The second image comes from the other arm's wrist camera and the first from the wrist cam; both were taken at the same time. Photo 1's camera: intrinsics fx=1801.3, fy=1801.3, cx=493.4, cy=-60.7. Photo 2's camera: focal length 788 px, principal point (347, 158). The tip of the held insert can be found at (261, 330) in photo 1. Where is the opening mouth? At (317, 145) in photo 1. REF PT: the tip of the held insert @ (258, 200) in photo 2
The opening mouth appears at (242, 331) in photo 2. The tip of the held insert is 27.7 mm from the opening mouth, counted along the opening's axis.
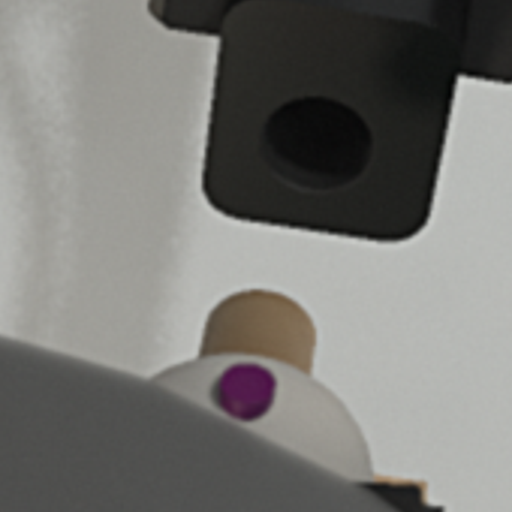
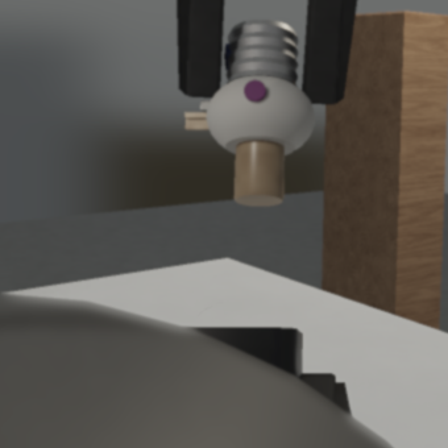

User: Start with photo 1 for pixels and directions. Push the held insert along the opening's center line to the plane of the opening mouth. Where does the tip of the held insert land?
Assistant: (294, 163)

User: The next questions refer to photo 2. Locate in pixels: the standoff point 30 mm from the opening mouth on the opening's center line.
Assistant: (247, 187)

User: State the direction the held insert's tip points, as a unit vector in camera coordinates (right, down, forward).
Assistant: [0.01, 0.95, -0.30]

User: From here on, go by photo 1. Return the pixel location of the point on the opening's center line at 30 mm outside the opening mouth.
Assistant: (284, 327)

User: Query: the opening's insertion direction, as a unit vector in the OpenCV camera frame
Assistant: [0.01, -0.46, 0.89]

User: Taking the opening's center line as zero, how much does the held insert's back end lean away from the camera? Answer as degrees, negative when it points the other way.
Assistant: +2

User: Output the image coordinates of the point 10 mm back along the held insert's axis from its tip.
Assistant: (247, 406)

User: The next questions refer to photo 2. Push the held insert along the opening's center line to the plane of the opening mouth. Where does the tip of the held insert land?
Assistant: (254, 332)

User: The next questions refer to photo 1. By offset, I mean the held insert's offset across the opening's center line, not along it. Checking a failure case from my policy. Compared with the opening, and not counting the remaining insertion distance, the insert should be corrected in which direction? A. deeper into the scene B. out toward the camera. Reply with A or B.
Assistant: B

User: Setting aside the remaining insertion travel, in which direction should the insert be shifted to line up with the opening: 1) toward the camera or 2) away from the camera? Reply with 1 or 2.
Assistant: 1
